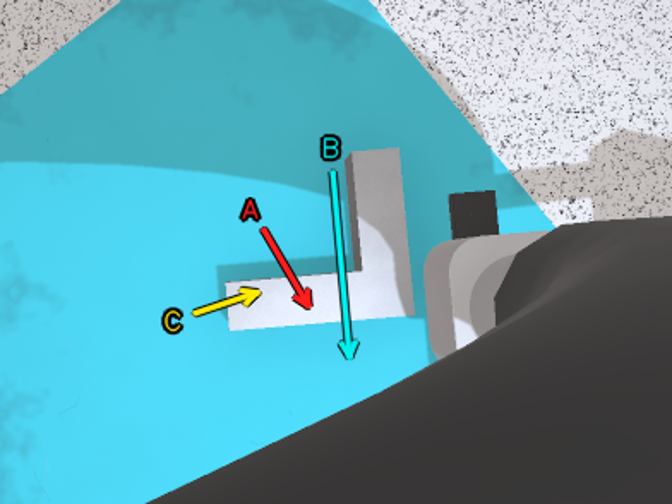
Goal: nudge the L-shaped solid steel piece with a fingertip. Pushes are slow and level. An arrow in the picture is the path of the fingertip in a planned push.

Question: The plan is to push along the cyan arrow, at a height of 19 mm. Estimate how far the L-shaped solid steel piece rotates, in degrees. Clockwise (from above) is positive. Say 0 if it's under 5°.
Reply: 0
